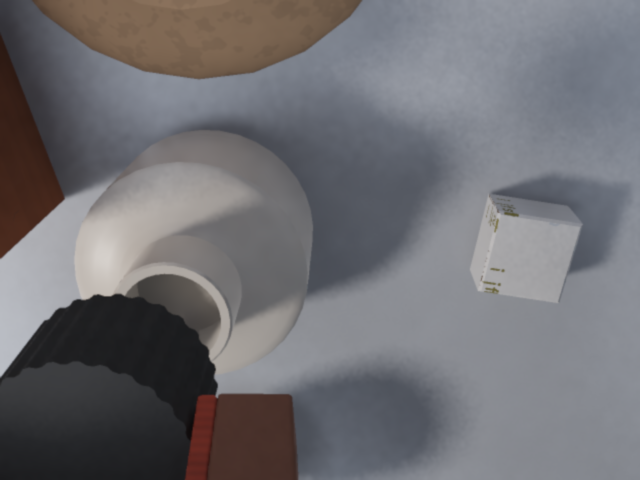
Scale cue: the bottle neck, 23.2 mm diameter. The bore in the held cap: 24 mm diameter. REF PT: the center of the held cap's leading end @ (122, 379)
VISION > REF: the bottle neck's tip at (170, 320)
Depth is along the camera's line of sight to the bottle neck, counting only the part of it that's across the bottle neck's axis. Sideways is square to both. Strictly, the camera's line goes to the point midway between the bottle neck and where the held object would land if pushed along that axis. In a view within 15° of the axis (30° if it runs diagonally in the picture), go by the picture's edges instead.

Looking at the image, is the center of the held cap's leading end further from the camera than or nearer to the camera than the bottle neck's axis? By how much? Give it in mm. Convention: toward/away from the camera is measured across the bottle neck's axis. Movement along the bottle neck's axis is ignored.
5 mm nearer
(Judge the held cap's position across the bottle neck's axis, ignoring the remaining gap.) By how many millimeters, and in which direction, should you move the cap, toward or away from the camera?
5 mm away from the camera
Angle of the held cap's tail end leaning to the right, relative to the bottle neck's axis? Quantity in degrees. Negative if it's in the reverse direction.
0
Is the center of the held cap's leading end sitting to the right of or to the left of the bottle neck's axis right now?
Left
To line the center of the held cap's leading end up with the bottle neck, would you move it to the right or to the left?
Right
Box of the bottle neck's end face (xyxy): [110, 265, 229, 371]
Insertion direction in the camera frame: [0.03, -0.37, 0.93]
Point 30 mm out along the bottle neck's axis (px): (127, 414)
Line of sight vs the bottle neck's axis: 31 deg
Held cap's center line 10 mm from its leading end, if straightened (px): (101, 420)
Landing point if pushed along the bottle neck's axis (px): (166, 292)
